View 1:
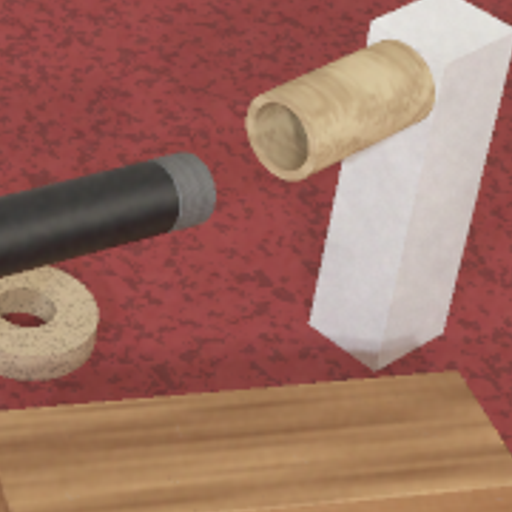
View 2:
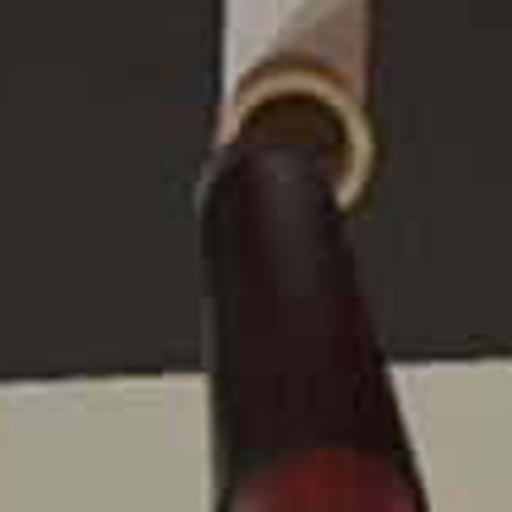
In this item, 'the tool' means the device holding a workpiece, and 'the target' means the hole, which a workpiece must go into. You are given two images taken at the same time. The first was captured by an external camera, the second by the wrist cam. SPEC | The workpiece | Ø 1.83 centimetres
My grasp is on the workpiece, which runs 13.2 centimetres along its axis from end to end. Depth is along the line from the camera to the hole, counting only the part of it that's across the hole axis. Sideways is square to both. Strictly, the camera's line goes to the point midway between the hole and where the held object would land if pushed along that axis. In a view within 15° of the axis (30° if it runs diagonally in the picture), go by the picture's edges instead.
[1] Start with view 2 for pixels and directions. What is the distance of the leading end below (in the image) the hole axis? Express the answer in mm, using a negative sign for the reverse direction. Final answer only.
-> 1
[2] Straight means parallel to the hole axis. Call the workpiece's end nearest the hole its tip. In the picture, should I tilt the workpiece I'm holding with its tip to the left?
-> No
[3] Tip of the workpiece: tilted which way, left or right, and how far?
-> 3° to the left
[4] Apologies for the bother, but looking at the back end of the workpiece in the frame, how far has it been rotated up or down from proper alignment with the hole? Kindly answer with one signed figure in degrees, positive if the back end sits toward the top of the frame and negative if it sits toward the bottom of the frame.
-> -8°
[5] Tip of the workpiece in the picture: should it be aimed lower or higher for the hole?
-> lower
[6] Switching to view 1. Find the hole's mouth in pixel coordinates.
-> (281, 136)
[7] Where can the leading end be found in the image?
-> (192, 187)
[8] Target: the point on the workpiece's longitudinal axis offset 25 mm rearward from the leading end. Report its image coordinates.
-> (117, 206)
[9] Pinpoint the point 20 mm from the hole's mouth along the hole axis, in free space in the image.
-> (227, 161)
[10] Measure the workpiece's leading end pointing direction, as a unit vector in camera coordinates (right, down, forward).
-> [0.82, -0.11, 0.57]
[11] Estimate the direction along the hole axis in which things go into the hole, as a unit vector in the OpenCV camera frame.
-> [0.79, -0.26, 0.55]
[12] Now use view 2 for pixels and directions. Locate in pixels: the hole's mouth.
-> (293, 150)
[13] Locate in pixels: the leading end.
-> (265, 192)
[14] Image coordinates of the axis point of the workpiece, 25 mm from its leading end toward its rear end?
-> (275, 250)
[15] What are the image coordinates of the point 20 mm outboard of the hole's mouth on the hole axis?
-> (293, 167)
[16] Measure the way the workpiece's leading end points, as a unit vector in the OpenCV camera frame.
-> [-0.12, -0.42, 0.90]
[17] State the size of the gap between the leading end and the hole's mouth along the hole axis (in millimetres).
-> 37
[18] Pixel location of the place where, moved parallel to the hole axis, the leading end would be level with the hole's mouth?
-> (268, 156)
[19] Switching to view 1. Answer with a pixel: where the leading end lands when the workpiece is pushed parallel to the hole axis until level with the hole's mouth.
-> (292, 140)
